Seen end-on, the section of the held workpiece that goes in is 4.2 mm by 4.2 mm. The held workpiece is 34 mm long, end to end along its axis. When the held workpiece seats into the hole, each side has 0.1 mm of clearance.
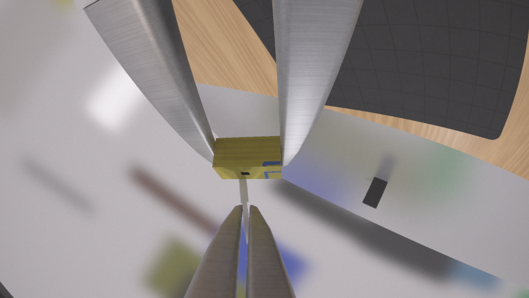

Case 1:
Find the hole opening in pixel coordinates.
(245, 173)
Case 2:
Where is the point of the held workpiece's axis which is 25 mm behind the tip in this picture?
(246, 226)
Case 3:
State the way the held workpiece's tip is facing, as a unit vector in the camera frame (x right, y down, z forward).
[-0.11, -0.91, 0.39]
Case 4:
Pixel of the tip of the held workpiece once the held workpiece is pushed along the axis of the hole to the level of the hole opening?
(242, 179)
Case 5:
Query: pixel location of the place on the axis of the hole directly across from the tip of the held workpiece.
(245, 174)
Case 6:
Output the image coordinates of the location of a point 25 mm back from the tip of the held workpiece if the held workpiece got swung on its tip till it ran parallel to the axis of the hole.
(240, 225)
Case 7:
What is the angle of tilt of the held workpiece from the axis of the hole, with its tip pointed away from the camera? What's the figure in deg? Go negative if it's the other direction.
-3
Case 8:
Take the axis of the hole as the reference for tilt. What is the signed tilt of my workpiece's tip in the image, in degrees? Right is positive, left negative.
-7°
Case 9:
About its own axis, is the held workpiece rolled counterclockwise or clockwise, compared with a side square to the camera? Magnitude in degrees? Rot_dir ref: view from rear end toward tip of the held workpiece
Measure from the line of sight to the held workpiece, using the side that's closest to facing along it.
Hard to tell from this view: probably between 28° clockwise and 33° counterclockwise. A closer look or another angle would help.
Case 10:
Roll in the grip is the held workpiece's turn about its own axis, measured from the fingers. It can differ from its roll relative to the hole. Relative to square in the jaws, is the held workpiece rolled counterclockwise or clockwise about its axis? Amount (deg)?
Can't tell exactly from this view: somewhere between 14° clockwise and 46° counterclockwise. A closer look or another angle would help.
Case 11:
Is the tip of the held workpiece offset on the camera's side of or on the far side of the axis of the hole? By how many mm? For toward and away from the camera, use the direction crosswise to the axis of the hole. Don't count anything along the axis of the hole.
Far side, 9.1 mm
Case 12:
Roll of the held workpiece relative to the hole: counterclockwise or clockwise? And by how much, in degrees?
Hard to tell from this view: probably between 27° clockwise and 33° counterclockwise. A closer look or another angle would help.
